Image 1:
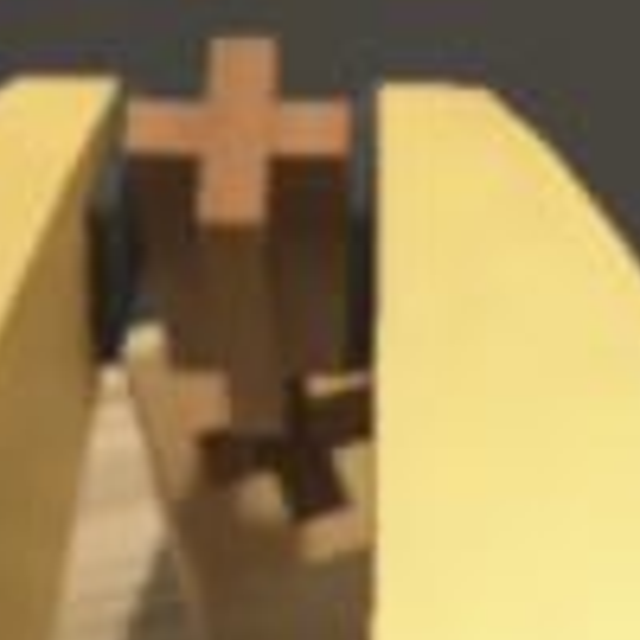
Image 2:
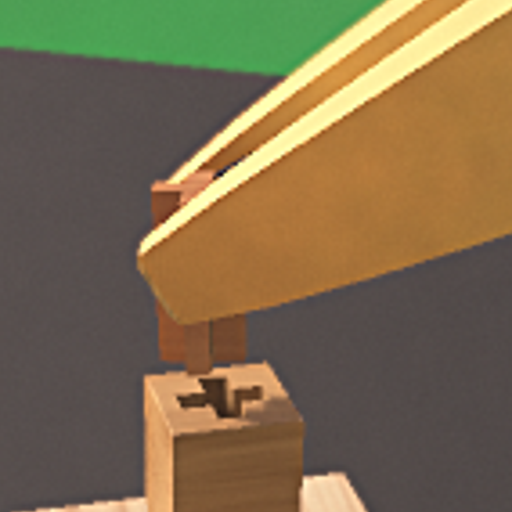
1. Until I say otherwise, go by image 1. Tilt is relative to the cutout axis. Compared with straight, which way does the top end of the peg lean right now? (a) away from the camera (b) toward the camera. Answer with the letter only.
a

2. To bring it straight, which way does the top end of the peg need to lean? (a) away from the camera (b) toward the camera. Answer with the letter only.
b

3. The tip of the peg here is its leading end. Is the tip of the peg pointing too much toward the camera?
Yes

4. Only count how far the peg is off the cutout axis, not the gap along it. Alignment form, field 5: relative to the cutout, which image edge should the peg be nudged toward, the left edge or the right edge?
Right edge

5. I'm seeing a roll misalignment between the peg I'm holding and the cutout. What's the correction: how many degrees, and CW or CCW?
20° CCW

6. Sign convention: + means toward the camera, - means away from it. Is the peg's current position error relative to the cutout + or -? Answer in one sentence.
The error is -.

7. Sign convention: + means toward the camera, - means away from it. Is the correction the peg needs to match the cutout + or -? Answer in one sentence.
The correction is +.

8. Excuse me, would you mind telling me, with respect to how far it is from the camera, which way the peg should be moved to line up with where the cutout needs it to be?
Nearer the camera
